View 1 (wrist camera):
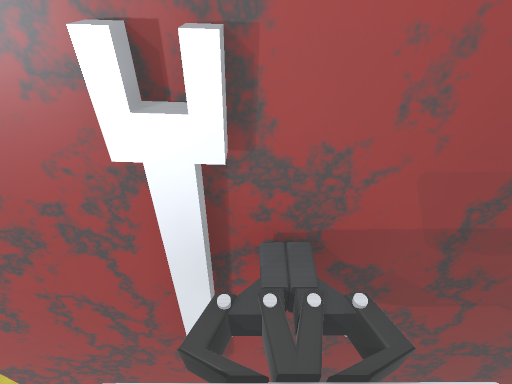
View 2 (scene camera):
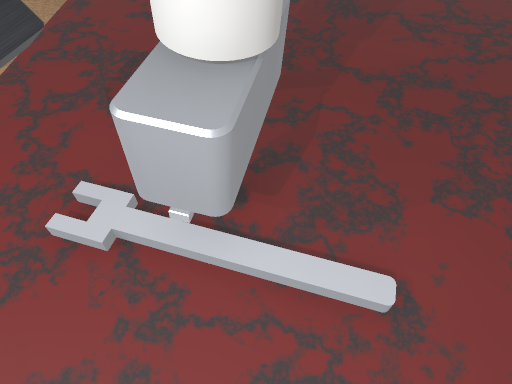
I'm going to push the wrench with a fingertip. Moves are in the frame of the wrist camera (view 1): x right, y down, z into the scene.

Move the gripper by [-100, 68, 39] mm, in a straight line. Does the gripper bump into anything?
Yes
